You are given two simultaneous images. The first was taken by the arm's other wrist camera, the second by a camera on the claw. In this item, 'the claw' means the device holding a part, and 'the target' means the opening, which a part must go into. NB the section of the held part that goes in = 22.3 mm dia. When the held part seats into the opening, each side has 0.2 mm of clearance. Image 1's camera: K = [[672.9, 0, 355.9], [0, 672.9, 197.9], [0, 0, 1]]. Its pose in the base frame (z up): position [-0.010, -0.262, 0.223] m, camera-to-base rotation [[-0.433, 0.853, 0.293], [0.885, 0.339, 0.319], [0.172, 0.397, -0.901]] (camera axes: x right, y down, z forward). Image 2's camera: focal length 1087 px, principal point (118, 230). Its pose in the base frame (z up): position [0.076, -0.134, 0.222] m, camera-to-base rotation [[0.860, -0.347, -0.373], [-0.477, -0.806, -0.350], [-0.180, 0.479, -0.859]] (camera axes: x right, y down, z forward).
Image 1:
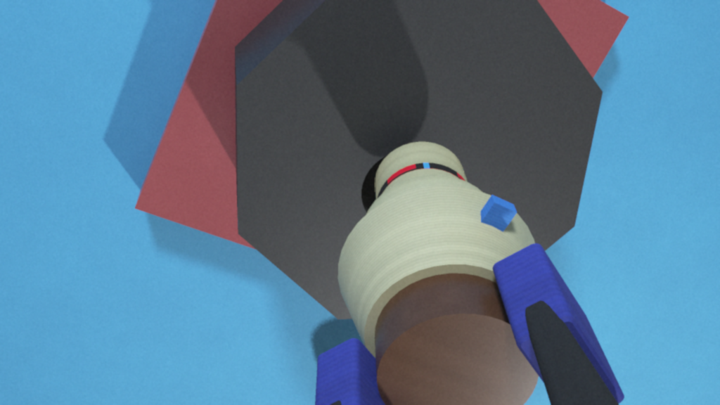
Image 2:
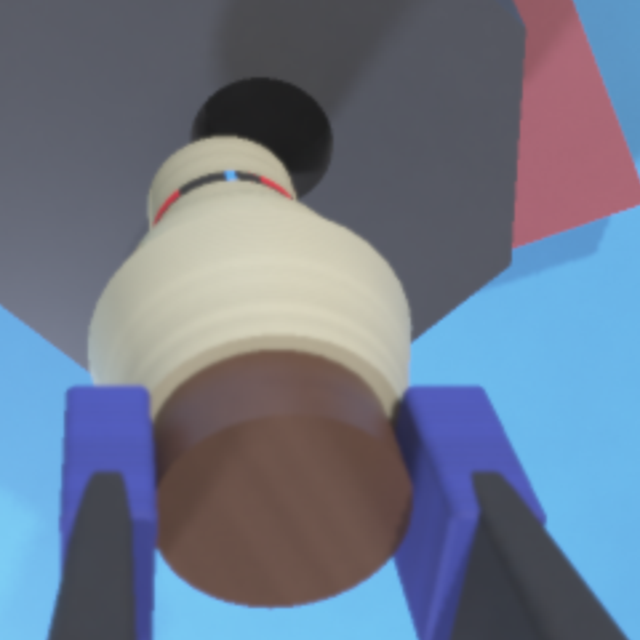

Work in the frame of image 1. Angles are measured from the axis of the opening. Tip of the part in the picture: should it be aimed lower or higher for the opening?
lower
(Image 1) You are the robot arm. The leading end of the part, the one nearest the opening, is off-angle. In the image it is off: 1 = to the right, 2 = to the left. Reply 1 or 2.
1
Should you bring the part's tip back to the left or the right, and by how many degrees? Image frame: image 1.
The left, 9.3°
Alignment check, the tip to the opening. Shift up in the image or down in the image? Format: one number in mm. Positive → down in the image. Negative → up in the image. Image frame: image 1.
7.2
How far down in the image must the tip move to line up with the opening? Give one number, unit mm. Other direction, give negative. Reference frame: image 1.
7.2
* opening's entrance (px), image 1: (403, 191)
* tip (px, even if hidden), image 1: (419, 180)
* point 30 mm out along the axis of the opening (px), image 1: (434, 242)
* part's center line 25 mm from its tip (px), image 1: (430, 234)
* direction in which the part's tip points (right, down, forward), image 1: [-0.01, -0.49, 0.87]
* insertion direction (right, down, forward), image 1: [-0.17, -0.40, 0.90]
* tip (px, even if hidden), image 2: (219, 199)
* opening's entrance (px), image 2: (260, 144)
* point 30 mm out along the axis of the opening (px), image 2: (246, 235)
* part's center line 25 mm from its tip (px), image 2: (236, 287)
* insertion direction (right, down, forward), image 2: [0.18, -0.48, 0.86]
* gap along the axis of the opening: 10.5 mm
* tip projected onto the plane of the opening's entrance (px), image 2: (226, 170)
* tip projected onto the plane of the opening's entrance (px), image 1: (409, 165)
